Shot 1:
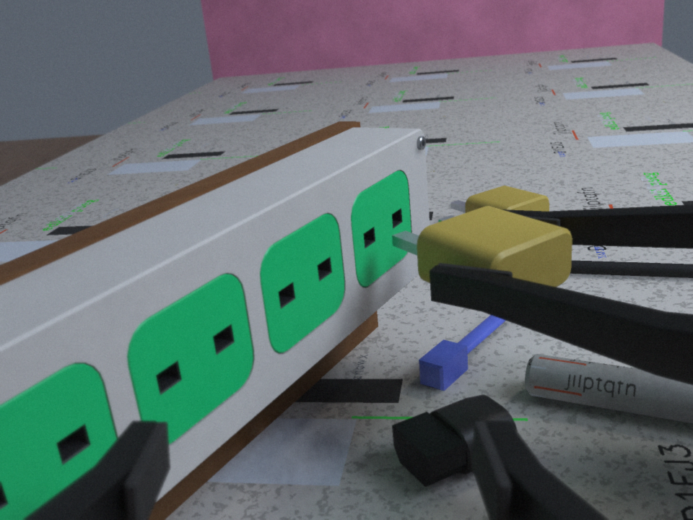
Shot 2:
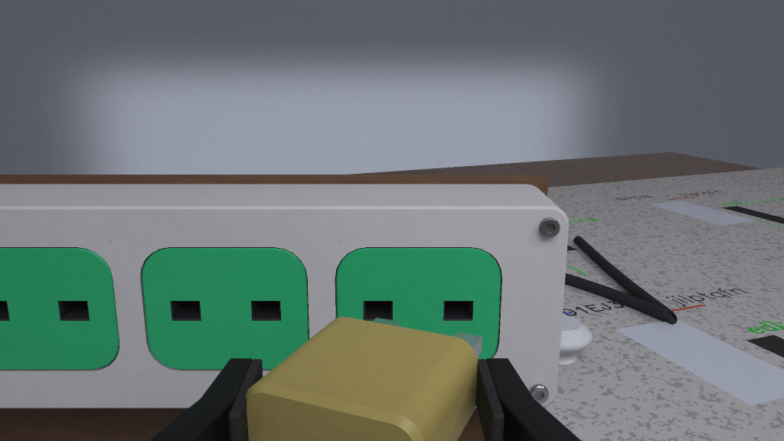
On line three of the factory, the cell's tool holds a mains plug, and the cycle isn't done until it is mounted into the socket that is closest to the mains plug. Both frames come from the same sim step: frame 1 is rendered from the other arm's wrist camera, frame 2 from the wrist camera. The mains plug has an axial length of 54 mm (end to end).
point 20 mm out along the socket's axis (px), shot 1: (432, 232)
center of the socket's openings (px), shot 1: (383, 227)
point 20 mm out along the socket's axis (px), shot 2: (422, 341)

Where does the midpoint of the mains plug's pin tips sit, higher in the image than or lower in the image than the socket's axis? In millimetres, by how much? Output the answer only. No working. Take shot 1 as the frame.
1 mm higher

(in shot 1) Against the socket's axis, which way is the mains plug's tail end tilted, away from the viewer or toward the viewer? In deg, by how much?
22 deg toward

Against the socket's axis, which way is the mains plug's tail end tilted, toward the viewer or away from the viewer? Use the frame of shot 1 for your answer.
toward
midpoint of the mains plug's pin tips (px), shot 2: (428, 333)
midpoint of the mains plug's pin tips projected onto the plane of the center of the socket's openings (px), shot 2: (424, 311)

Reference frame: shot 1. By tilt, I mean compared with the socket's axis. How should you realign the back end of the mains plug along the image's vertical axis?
Tilt it up

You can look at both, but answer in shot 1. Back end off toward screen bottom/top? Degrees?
Toward screen bottom, 10°
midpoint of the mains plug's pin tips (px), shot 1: (421, 229)
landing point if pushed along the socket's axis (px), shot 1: (386, 226)
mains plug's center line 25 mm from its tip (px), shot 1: (470, 247)
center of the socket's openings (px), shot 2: (418, 310)
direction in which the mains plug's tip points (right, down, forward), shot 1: [-0.57, -0.28, 0.77]

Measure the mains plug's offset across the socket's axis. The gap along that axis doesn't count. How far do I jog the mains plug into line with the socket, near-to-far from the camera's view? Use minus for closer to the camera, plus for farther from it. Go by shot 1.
-2 mm
